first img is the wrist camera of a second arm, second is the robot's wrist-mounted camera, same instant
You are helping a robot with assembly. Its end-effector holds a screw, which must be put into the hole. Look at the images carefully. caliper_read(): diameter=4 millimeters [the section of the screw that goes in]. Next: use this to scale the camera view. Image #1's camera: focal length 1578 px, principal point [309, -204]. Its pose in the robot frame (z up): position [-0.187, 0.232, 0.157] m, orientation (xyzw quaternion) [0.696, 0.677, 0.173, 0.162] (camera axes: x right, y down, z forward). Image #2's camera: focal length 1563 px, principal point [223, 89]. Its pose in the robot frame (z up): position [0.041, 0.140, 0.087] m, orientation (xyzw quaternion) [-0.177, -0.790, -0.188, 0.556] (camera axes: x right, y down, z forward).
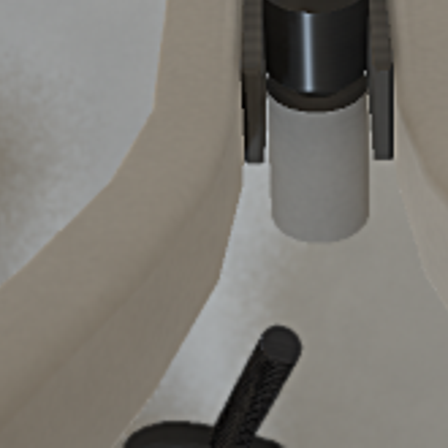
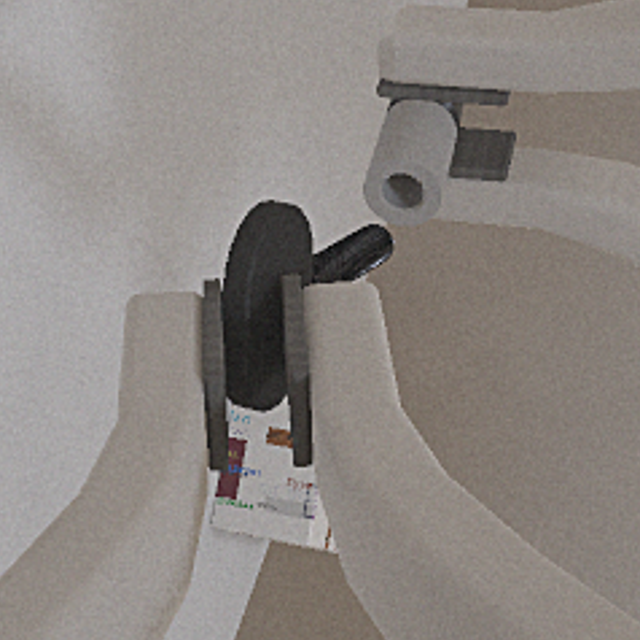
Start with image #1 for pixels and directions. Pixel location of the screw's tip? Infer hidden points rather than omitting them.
[282, 343]
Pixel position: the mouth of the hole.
[320, 211]
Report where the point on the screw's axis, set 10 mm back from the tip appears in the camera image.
[249, 403]
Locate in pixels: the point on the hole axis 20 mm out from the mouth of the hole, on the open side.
[325, 392]
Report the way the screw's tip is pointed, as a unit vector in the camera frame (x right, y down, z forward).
[0.31, -0.76, -0.58]
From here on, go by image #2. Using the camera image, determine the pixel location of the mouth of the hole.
[402, 193]
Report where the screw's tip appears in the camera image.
[376, 243]
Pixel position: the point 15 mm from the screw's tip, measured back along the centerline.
[309, 282]
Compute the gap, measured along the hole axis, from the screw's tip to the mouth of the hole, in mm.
14.4
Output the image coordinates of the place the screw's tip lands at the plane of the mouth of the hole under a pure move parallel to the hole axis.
[399, 163]
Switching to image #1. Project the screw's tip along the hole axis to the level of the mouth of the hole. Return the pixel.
[276, 210]
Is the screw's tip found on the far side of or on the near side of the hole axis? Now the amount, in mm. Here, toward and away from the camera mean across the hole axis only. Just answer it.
0.3 mm to the far side
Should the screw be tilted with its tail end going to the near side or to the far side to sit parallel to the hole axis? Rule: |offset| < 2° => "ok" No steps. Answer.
near side
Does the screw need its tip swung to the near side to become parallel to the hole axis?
no
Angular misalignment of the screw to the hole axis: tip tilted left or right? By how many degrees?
19° right
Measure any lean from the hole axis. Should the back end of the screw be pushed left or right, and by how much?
Right, 19°
